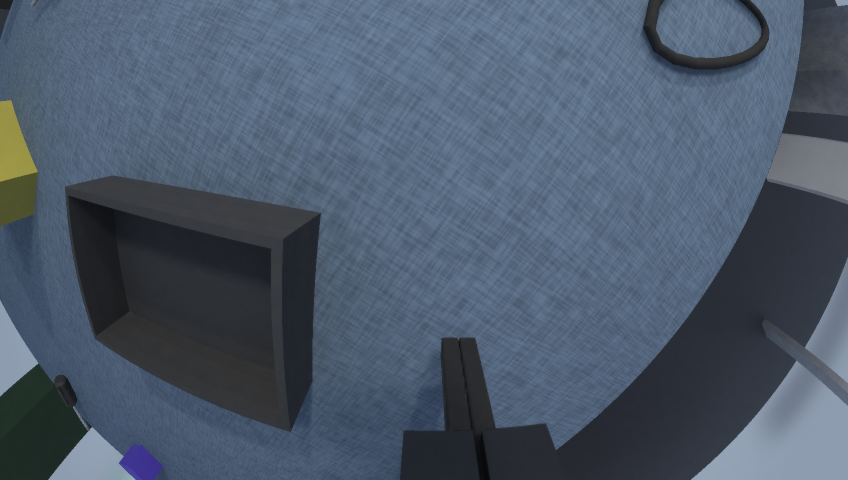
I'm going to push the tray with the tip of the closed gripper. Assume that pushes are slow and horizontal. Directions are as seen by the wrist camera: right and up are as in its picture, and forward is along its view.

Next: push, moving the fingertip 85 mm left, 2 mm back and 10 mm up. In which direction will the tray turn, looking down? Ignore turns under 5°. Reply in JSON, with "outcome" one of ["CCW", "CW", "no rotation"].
{"outcome": "no rotation"}

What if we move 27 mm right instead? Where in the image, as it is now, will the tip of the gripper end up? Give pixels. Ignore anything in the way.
(524, 342)

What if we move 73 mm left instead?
(278, 338)
